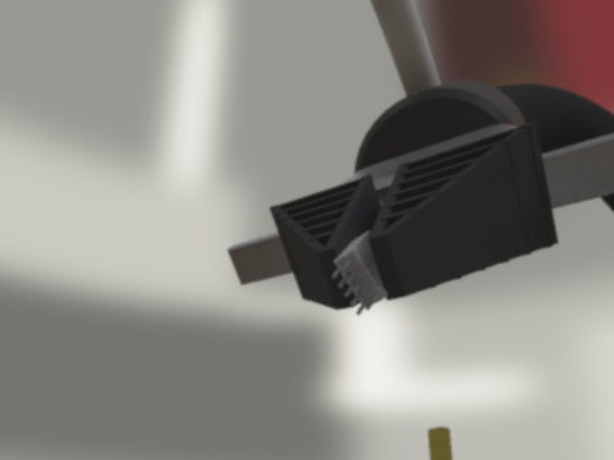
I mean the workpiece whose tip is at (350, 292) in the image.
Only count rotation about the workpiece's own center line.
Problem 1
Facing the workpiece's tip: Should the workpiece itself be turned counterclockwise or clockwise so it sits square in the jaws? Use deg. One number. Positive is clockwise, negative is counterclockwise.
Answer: 16

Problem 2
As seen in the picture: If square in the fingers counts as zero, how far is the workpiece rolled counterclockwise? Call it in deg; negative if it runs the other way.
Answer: 16

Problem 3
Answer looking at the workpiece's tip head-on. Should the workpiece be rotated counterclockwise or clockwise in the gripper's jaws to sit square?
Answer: clockwise

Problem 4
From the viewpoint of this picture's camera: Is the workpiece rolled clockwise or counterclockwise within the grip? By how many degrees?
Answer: 16 deg counterclockwise
